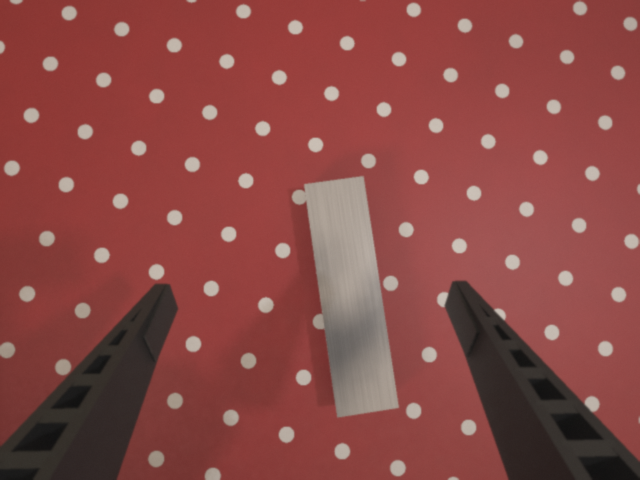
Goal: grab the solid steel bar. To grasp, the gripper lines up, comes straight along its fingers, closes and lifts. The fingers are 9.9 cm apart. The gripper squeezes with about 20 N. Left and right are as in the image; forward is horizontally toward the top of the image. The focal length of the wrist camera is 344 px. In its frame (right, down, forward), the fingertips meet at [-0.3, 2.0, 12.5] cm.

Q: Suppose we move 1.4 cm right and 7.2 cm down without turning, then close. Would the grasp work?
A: Yes.
